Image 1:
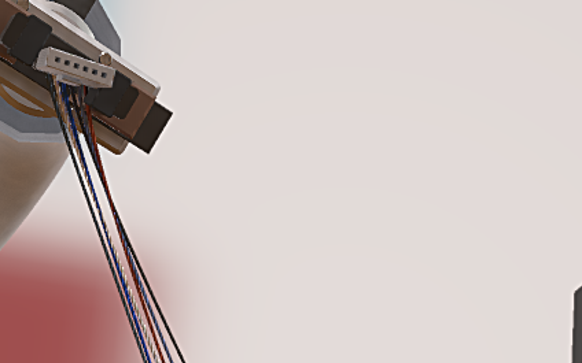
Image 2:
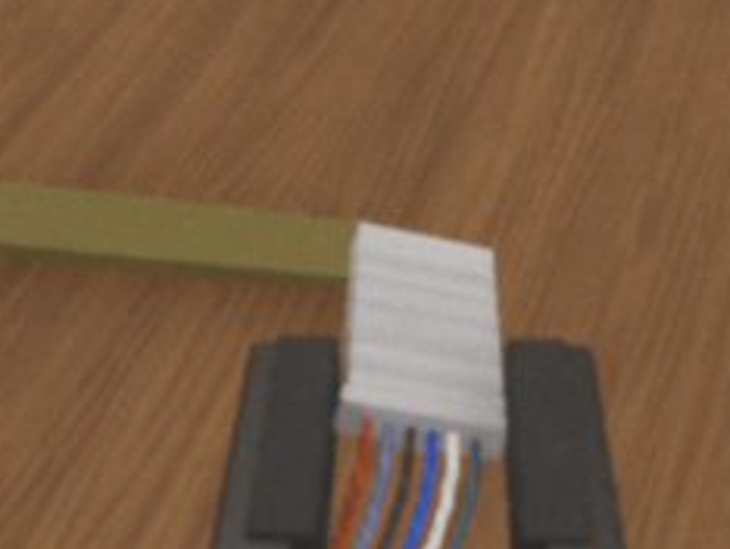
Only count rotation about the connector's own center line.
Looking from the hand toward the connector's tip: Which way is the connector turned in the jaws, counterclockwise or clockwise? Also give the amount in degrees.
15° clockwise

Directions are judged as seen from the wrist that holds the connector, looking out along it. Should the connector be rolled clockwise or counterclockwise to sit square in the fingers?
counterclockwise

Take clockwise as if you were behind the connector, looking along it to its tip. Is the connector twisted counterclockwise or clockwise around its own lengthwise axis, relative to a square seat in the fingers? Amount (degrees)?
15° clockwise

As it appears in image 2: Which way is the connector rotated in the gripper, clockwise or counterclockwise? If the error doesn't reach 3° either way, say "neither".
clockwise
